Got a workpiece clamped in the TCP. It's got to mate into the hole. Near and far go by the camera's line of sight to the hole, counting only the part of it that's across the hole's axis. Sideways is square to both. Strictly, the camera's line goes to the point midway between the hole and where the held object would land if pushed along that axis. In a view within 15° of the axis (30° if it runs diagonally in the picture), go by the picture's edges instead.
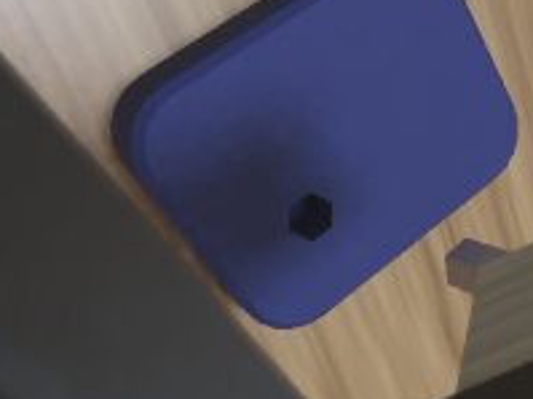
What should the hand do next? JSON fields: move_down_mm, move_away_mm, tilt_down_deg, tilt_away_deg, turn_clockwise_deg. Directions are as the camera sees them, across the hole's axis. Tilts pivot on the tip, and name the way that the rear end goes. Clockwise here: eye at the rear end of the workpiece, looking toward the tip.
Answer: {"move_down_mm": 4.9, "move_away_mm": -2.7, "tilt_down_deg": 4, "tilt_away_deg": 10, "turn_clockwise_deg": 2}
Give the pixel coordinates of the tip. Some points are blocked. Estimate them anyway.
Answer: (467, 264)
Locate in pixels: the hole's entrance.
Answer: (310, 217)
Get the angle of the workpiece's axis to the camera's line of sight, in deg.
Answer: 28 degrees
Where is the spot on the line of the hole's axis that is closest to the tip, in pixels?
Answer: (428, 292)
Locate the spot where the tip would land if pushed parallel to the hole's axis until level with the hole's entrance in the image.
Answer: (345, 196)
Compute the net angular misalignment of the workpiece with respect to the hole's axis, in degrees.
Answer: 11 degrees
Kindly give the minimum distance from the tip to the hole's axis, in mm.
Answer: 6 mm
